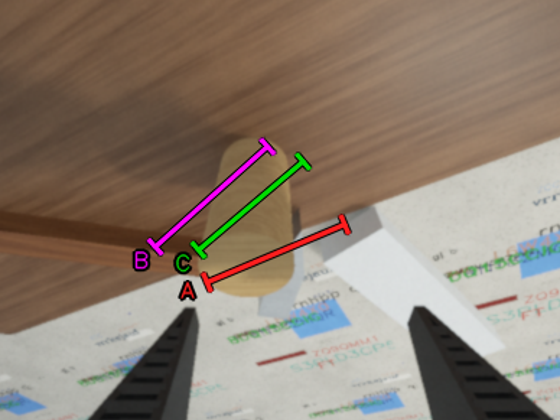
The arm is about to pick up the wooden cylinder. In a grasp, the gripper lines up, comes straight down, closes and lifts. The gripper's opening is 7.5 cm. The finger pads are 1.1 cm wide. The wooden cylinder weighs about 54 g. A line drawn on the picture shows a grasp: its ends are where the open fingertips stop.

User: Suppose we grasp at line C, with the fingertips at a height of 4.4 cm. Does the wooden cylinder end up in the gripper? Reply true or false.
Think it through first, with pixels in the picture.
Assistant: Open fingertips: [198, 250] and [303, 161]
Way in: clear.
The fingers overlap it by 3.2 cm from their tips.
Width at the pads: 3.8 cm
Once gripped, the pads press on it head-on.
Weight: about 54 g
Center of mass: [251, 208], 0.4 cm horizontally from the middle of where it's gripped
The pads can hold that.
Answer: true
